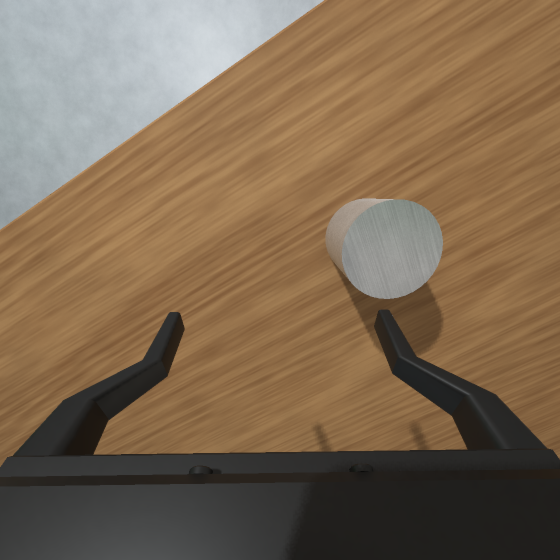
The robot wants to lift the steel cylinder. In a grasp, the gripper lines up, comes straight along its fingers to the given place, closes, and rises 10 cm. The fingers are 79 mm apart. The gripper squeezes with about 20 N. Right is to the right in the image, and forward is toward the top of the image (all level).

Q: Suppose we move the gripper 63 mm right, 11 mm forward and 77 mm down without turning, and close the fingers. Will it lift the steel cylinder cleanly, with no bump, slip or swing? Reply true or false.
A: true
